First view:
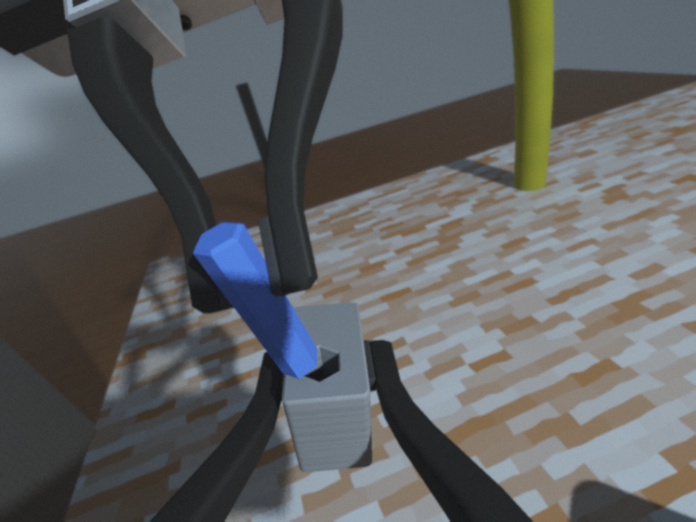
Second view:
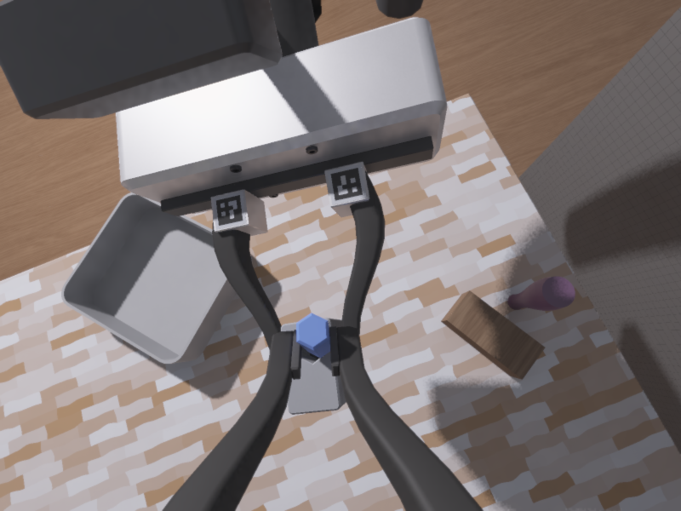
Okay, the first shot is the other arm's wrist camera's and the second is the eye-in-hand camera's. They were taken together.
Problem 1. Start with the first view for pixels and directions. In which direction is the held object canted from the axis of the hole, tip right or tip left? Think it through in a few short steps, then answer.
Tip at (301, 362)
30 mm back along its center line: (249, 284)
If it were straight, that would be at (283, 270)
The difference has a component of 36.1 px left
At about 4.75 px/mm, that's 36.1 / 4.75 = 7.6 mm
Its back end leans asin(7.6 / 30) = 15° that way, so its tip points right
=> right
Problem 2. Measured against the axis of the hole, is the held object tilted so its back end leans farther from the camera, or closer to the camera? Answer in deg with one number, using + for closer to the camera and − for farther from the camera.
3
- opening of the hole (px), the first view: (319, 362)
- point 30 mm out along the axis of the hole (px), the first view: (306, 272)
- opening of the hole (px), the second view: (310, 348)
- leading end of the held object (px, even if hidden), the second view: (319, 344)
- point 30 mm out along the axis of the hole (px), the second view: (283, 353)
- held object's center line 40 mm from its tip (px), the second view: (313, 332)
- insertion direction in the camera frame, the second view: [0.22, 0.20, 0.95]
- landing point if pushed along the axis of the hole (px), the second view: (321, 344)
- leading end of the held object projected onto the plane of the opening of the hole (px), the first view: (302, 367)
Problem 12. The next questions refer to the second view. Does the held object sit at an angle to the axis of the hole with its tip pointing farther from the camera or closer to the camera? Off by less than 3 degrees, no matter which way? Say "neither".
farther
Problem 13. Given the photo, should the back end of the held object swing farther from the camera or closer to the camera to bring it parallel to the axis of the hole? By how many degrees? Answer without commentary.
farther, 14 degrees
